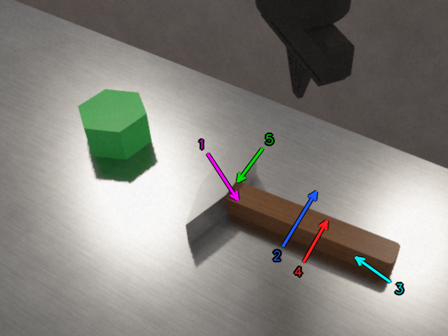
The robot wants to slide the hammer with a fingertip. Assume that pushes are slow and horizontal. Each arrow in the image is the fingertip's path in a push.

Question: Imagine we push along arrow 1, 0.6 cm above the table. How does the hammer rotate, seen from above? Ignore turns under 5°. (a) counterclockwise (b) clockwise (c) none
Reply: b
